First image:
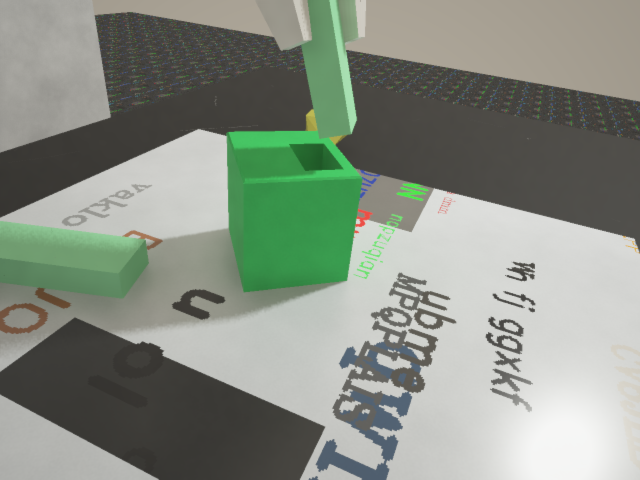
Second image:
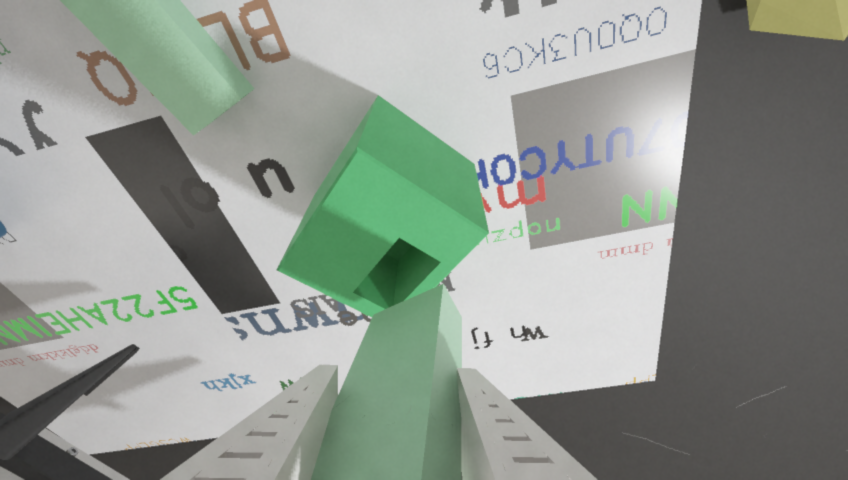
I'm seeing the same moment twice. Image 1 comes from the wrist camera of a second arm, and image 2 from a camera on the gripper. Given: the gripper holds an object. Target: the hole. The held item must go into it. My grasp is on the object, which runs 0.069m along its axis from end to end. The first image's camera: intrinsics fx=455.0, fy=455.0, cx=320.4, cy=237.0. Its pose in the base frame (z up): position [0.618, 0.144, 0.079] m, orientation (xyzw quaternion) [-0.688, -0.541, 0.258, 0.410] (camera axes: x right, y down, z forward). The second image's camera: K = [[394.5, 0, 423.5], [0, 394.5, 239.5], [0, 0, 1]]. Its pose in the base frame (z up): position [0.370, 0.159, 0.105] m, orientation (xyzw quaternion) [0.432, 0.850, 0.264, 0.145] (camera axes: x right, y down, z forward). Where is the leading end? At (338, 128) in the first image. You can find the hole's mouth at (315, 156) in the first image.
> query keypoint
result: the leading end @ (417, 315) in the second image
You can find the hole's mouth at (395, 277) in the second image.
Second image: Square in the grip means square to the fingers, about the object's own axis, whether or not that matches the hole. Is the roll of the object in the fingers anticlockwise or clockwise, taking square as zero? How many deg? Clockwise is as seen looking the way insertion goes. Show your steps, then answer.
Across its leading end, its midline runs from (383, 330) to (452, 300)
Square in the fingers, that would run from (377, 312) to (457, 319)
So it's rolled about 31° anticlockwise
Answer: 31 degrees anticlockwise
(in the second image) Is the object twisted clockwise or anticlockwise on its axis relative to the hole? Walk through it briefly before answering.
Across its leading end, its midline runs from (383, 330) to (452, 300)
Matched to the hole, that would run from (394, 342) to (441, 287)
So it's rolled about 25° clockwise
Answer: Clockwise
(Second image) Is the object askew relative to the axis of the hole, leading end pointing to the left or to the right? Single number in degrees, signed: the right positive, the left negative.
6
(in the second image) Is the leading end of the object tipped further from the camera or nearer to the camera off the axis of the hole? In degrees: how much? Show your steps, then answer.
If it were straight, the object would be seen about 46° from end-on
It's seen about 30° from end-on
Its back end leans 46 - 30 = 16° nearer to the camera, so its leading end points further from the camera
Answer: 16 degrees further
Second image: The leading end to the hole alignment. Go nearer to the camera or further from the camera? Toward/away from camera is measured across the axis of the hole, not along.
Nearer
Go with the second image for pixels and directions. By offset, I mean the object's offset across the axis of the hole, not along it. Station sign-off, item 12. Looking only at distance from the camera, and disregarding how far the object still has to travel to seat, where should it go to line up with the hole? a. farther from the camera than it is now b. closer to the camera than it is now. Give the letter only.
b
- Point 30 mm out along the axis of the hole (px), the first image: (321, 83)
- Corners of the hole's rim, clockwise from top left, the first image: (288, 144), (323, 143), (344, 169), (305, 170)
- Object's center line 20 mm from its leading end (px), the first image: (330, 78)
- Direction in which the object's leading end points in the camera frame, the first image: [0.19, 0.89, 0.42]
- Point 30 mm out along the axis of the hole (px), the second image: (387, 350)
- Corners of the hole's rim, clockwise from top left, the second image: (399, 237), (441, 262), (392, 312), (352, 292)
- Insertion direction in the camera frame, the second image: [0.02, -0.57, 0.82]
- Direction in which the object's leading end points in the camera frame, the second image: [0.09, -0.31, 0.95]
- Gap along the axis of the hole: 11.8 mm
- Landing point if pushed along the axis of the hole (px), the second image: (418, 290)
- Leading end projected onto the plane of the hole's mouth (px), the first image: (335, 155)
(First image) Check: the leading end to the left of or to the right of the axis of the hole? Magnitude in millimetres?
8.8 mm right
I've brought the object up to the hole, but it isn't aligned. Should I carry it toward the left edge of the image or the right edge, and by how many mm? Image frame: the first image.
The left edge, 8.8 mm
